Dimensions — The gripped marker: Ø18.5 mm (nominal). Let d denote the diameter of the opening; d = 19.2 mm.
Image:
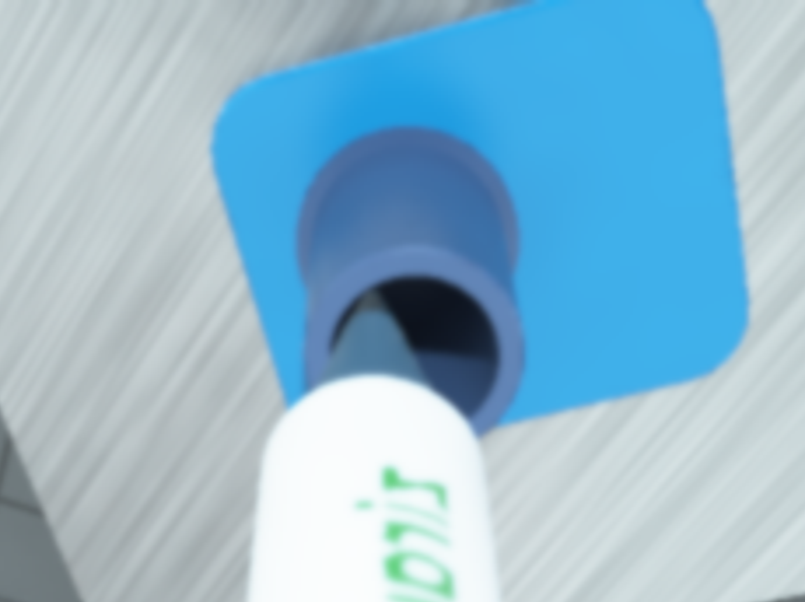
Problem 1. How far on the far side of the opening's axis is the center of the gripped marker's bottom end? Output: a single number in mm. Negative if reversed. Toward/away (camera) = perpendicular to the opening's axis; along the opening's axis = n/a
-11
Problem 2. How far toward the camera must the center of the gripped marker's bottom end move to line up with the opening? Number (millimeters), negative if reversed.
-11
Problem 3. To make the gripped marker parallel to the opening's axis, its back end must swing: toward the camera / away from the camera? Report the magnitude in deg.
0°
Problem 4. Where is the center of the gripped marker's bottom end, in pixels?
(371,299)
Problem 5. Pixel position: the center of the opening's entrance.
(414,359)
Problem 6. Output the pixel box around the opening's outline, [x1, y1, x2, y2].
[329, 274, 500, 438]
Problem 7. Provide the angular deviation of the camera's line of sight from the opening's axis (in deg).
23°
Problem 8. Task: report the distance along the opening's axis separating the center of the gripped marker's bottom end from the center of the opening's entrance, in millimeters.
10 mm
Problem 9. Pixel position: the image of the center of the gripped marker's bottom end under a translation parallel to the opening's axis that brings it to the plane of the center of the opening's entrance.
(371,265)
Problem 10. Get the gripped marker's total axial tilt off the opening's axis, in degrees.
0°
